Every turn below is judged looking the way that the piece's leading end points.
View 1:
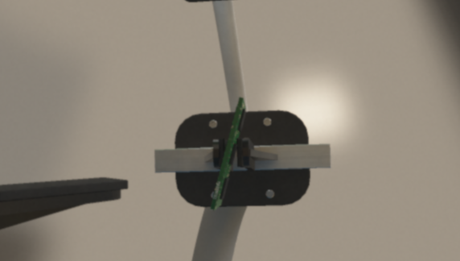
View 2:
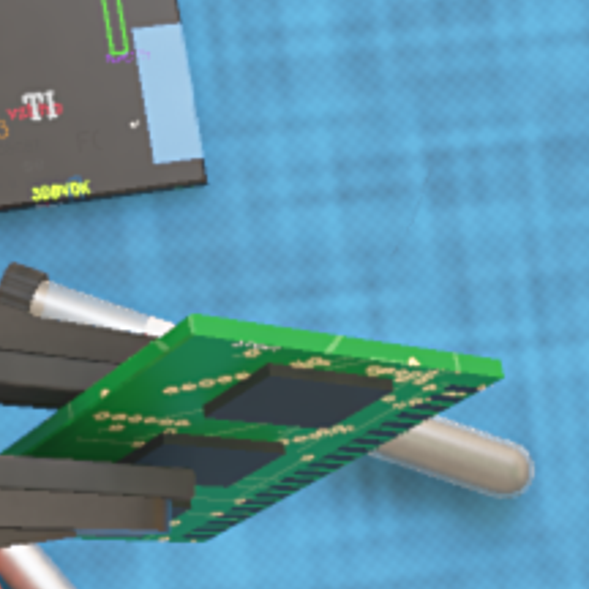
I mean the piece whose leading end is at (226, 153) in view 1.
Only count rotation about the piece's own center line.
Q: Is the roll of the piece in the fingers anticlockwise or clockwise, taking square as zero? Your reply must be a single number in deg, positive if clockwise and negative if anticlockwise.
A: -16

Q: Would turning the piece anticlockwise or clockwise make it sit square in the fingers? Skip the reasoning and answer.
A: clockwise
